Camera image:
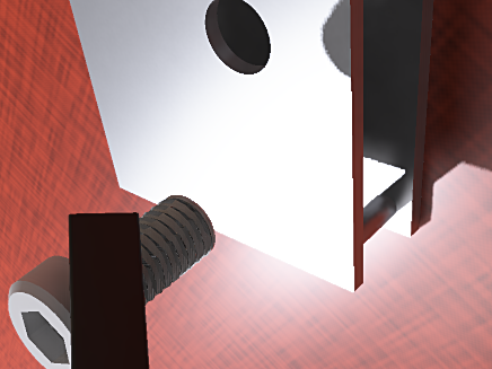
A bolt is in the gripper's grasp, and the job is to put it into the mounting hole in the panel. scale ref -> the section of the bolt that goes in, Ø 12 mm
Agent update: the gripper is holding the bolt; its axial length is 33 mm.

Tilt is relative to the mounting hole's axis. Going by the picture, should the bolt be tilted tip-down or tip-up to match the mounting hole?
tip-up
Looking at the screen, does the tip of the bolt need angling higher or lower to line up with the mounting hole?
Higher
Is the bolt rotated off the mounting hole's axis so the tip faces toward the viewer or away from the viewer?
Away
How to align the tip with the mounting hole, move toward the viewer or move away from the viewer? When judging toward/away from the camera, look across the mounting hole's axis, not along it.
Toward
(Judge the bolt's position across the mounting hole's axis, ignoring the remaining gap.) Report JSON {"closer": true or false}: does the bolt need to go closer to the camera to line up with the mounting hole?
{"closer": true}
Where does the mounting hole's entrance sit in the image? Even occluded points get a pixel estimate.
(236, 36)
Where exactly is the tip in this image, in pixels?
(189, 224)
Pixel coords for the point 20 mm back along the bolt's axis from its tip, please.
(106, 289)
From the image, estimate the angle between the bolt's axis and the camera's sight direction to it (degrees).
53
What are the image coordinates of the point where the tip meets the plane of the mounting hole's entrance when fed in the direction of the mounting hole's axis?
(272, 154)
